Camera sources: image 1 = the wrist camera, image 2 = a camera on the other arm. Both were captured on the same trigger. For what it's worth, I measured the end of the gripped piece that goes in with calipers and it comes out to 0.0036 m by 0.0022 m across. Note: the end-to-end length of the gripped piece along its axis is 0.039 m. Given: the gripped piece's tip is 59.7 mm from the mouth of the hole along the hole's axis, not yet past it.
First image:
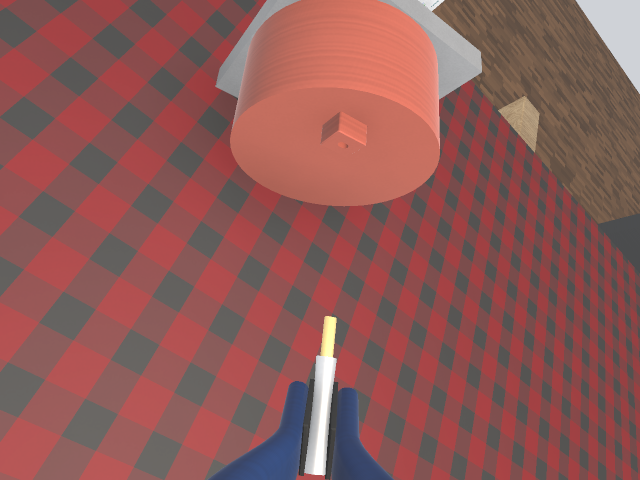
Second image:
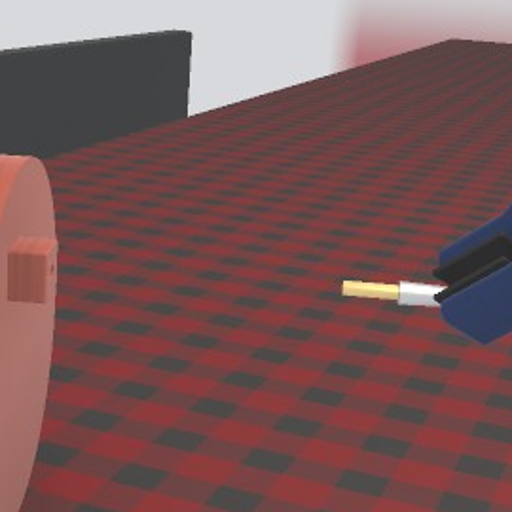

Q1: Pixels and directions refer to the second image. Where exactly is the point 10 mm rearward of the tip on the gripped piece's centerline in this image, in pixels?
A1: [392, 292]
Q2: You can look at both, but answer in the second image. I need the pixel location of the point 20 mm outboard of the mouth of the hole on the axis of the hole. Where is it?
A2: [148, 278]
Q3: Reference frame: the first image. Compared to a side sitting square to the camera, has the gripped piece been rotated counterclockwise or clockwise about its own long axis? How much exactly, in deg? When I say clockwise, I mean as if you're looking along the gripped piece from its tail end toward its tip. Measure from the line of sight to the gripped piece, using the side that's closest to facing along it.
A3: Hard to tell from this view: probably between 53.0° clockwise and 16.0° clockwise. I'd look again from closer, or from another side.
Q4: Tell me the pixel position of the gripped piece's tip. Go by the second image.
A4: [342, 287]
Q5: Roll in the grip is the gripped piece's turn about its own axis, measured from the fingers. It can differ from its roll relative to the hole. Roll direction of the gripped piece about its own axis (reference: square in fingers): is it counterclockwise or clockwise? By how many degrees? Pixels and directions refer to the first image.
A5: Unclear from this view: somewhere between 53.0° clockwise and 15.0° clockwise. A closer look or another angle would help.
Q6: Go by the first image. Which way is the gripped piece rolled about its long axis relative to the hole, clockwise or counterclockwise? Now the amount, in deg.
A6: Unclear from this view: probably between 8.0° clockwise and 30.0° counterclockwise. A closer look or another angle would help.
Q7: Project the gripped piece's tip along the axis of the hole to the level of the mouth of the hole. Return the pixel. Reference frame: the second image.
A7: [51, 265]
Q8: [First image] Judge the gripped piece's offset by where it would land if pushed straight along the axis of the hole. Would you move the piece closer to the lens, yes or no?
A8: No
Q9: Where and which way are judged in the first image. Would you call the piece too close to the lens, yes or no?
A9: Yes
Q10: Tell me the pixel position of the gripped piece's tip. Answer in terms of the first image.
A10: [330, 317]
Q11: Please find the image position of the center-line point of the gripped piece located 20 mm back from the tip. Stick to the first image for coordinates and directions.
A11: [323, 391]
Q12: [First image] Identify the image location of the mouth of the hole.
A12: [343, 145]
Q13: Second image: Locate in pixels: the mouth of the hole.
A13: [52, 271]
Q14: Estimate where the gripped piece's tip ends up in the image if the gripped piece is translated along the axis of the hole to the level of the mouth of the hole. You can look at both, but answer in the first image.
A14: [344, 143]
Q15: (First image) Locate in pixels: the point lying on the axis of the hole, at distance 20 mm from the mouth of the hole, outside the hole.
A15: [338, 196]
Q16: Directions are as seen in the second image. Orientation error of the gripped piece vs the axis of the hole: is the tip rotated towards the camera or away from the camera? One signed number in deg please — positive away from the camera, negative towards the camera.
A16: 1.1
